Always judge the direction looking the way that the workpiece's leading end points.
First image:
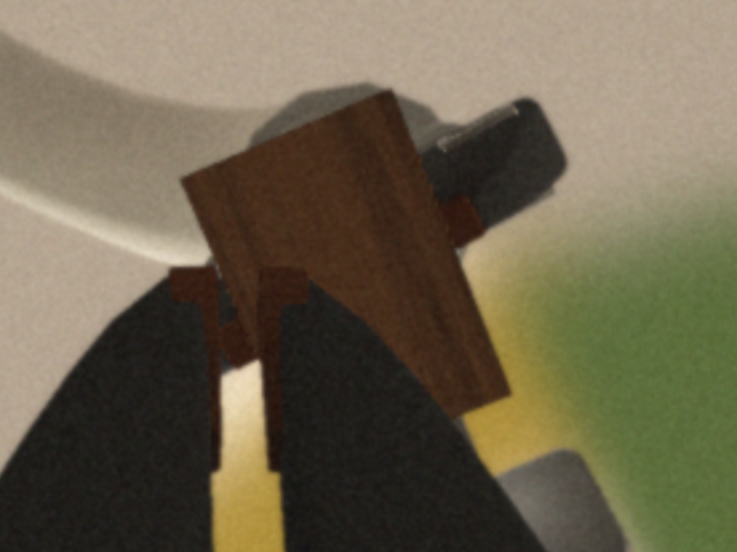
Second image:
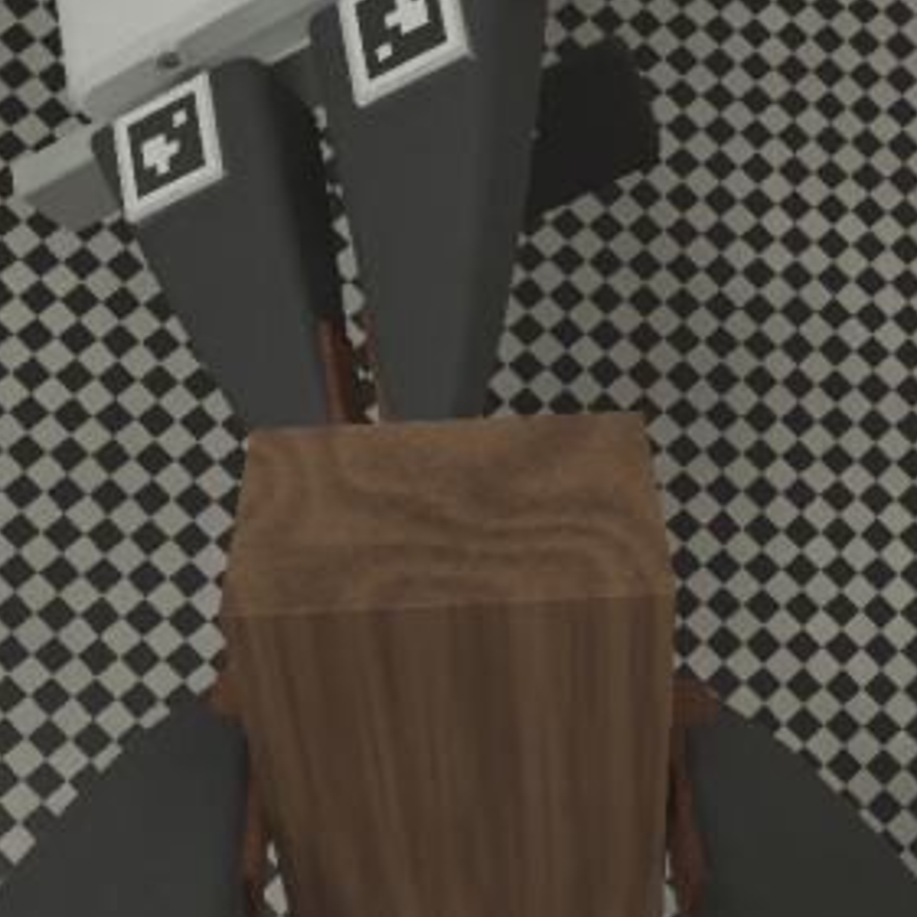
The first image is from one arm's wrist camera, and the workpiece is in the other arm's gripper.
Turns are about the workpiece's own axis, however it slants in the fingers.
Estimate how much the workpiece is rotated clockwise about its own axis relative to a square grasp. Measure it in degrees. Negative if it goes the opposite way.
-6.6
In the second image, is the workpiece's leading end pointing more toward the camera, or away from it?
away
